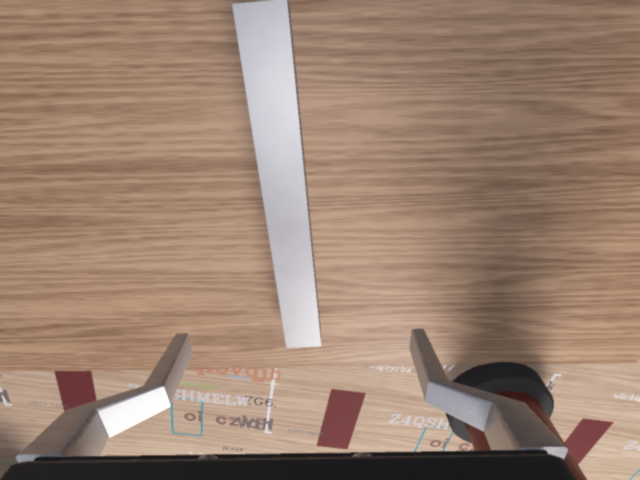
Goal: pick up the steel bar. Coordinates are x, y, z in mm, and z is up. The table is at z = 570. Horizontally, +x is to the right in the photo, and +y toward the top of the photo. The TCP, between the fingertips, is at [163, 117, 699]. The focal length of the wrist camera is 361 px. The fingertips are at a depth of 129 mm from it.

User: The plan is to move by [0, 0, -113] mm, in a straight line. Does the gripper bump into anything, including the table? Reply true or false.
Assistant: false

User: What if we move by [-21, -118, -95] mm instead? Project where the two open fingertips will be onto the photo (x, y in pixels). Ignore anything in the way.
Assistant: [229, 371] and [335, 369]

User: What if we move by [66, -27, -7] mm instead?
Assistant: [366, 381] and [560, 378]

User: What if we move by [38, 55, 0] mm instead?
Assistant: [289, 201] and [565, 194]

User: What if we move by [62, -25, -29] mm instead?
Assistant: [353, 339] and [525, 335]

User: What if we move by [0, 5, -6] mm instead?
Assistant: [193, 323] and [408, 318]

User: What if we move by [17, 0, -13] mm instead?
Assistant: [243, 320] and [445, 316]

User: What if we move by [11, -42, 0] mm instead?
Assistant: [234, 420] and [425, 417]

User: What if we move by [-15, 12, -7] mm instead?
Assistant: [149, 304] and [367, 299]
